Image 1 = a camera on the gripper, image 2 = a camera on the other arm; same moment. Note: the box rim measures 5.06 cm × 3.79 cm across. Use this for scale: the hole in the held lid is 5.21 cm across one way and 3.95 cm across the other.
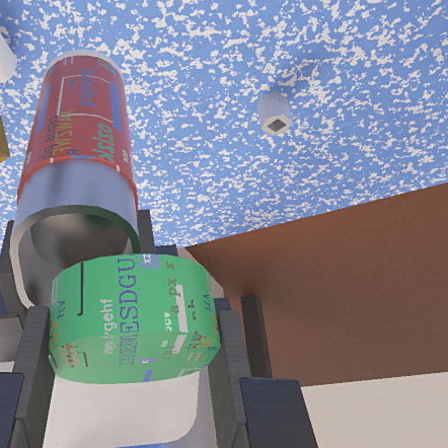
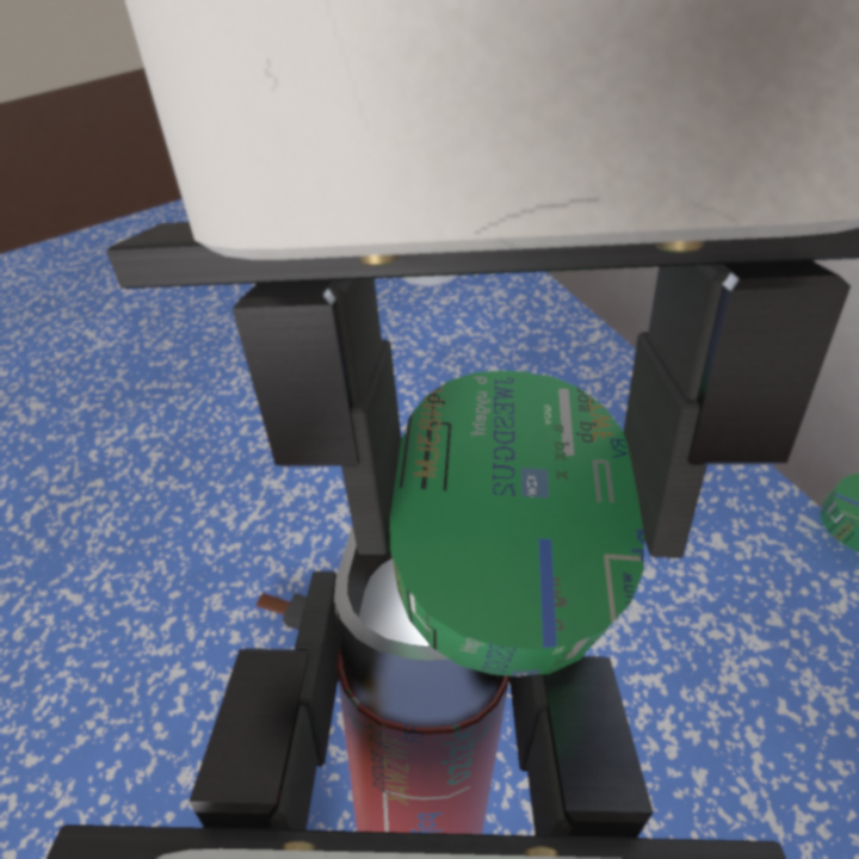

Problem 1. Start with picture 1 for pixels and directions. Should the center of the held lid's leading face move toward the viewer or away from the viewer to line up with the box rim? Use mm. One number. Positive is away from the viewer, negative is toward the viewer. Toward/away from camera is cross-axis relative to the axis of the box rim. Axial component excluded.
-1
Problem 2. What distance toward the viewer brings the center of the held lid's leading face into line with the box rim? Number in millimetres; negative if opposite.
1
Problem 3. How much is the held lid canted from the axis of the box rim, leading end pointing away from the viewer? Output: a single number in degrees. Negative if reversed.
-21
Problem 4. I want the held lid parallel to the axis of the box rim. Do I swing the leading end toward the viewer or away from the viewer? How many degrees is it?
21° away
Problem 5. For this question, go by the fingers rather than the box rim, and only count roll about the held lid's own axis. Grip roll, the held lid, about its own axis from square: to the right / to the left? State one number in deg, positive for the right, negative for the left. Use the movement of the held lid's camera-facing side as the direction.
2
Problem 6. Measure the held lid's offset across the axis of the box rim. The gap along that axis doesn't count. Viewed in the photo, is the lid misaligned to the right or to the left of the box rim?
Right
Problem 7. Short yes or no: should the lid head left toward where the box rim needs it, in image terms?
Yes
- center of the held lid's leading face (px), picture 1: [130, 295]
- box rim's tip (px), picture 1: [77, 270]
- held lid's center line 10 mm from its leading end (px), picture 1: [132, 330]
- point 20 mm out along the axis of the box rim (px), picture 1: [74, 325]
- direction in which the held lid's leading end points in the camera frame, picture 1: [-0.07, -0.83, 0.55]
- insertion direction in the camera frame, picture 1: [-0.08, -0.58, 0.81]
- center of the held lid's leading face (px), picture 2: [504, 531]
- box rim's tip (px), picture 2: [429, 556]
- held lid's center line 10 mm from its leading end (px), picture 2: [509, 508]
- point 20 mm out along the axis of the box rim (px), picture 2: [431, 485]
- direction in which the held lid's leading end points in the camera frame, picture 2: [0.01, 0.59, 0.81]
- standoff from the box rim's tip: 10 mm
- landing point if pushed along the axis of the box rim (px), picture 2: [500, 564]
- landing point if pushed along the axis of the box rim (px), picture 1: [128, 270]
